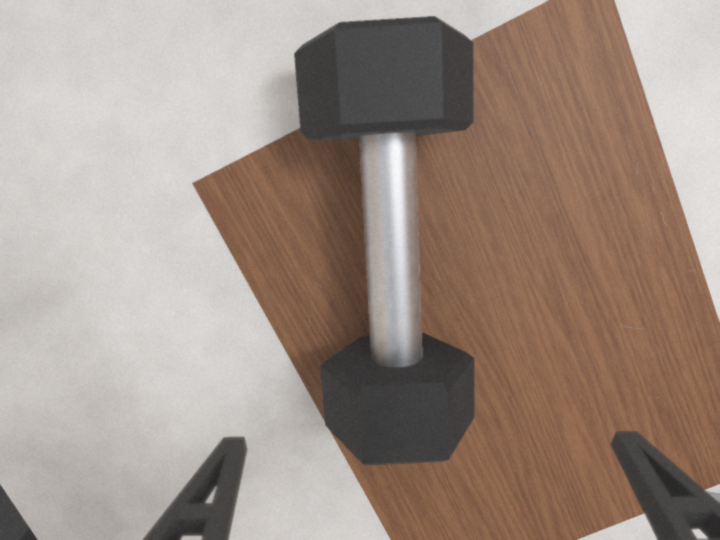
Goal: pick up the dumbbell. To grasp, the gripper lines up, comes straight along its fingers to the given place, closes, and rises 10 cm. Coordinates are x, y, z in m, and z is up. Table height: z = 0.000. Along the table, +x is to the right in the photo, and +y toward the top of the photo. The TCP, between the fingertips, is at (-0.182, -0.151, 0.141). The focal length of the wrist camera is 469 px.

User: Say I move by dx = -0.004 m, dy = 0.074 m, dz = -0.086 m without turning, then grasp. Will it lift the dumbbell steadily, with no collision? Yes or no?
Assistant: No

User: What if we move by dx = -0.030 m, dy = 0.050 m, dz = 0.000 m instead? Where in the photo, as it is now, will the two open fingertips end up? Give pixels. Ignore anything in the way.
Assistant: (85, 226) and (495, 220)

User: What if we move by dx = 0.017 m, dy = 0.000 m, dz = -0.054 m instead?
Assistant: (334, 349) and (580, 346)

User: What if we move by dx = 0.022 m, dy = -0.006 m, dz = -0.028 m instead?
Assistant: (345, 405) and (635, 401)

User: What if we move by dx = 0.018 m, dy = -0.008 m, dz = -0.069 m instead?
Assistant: (339, 354) and (562, 351)

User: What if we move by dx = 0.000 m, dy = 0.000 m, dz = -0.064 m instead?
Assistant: (287, 339) and (519, 335)

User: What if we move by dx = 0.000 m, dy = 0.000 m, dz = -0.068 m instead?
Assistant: (289, 334) and (515, 331)
